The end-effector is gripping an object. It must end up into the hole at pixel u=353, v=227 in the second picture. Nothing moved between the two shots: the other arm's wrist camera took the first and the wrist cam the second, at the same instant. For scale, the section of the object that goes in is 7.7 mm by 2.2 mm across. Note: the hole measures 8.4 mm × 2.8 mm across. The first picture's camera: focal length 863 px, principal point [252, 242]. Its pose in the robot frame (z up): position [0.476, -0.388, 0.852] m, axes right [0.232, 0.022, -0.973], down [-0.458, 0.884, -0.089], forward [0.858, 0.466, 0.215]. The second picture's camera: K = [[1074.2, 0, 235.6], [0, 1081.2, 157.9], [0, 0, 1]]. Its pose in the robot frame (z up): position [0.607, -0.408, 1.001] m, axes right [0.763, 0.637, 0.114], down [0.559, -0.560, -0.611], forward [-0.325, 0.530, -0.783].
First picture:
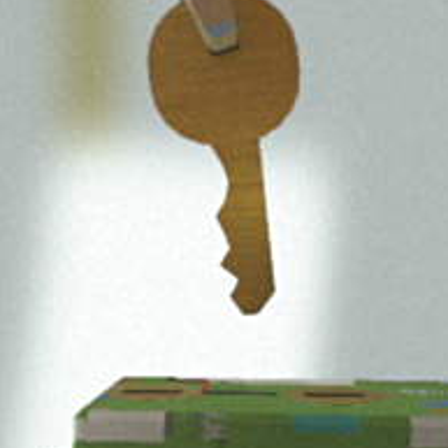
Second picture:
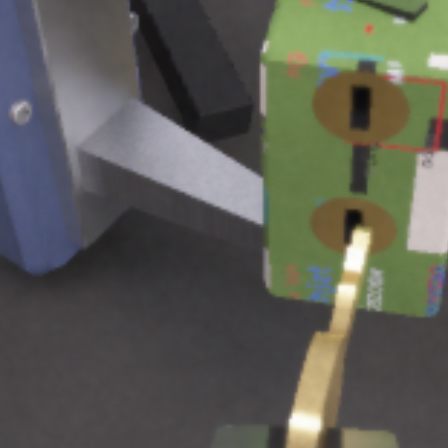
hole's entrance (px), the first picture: [334, 395]
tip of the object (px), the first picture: [251, 314]
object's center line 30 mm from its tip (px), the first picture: [228, 103]
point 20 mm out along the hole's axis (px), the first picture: [335, 251]
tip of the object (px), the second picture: [364, 232]
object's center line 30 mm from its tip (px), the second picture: [322, 397]
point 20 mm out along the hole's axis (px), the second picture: [335, 331]
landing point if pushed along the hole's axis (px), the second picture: [373, 177]
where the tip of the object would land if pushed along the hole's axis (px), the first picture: [250, 390]
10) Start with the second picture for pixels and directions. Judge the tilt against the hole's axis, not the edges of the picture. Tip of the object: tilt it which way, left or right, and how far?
4° to the left
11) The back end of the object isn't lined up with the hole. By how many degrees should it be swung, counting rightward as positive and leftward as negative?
+4°
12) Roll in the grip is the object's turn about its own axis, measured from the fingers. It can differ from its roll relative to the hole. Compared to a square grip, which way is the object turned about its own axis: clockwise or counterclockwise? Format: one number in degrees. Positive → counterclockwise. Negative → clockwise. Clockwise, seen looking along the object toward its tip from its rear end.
-1
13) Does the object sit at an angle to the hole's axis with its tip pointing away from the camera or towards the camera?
away
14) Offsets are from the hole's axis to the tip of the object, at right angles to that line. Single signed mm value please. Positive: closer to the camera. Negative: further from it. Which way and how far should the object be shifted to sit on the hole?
-11.8
